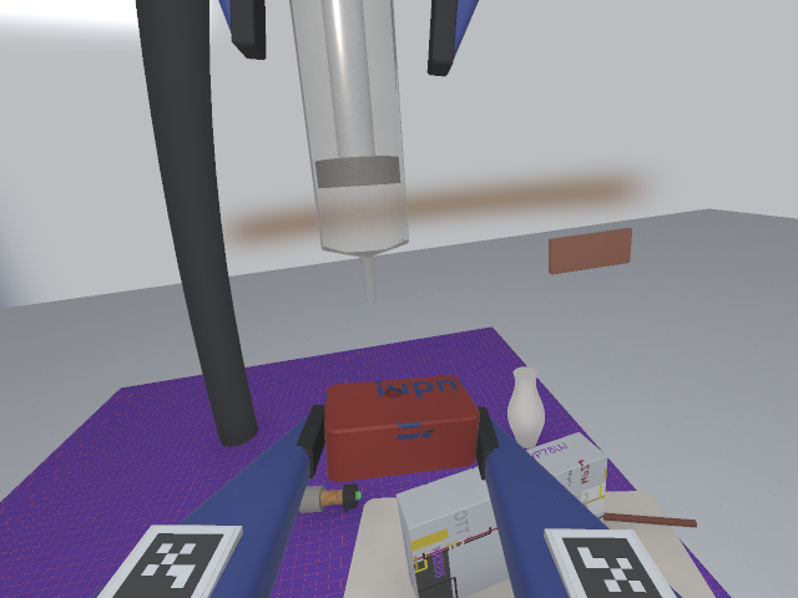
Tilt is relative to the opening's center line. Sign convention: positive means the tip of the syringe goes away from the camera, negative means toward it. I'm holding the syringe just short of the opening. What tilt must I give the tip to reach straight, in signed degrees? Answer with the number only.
3

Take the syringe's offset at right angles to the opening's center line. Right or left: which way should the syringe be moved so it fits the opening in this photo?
right

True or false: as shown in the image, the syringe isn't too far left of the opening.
False

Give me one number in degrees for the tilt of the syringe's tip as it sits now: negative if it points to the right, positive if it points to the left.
-5°

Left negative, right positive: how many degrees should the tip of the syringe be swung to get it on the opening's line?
-5°
